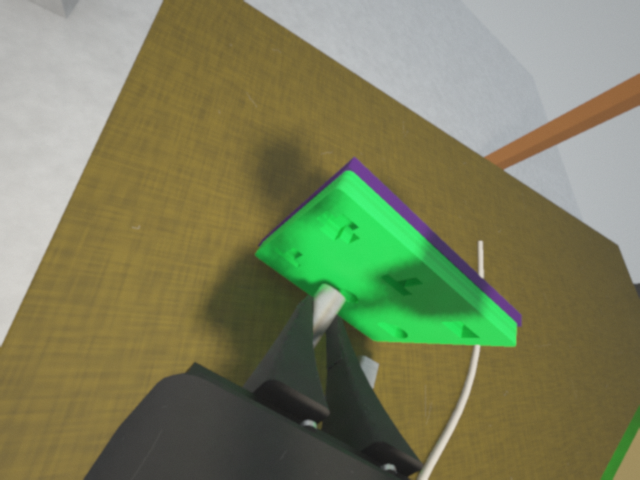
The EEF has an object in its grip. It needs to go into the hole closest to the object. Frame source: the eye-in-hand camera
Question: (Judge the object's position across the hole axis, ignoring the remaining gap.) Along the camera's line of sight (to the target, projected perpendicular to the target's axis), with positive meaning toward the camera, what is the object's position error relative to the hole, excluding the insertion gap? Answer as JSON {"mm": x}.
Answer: {"mm": 10}
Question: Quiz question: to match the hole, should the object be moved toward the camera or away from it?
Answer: Away from it
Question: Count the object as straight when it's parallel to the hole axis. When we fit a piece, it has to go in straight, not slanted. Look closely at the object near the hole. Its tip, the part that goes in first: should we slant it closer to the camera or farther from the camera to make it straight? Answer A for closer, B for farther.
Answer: B
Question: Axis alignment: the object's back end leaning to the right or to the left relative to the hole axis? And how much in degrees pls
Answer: 10 degrees left
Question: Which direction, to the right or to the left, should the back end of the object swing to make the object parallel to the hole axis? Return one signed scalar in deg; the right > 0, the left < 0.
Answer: 10
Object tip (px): (333, 292)
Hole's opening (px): (345, 295)
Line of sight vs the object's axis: 77 degrees
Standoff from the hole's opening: 6 mm
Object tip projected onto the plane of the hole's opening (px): (337, 284)
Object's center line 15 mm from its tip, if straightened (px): (323, 313)
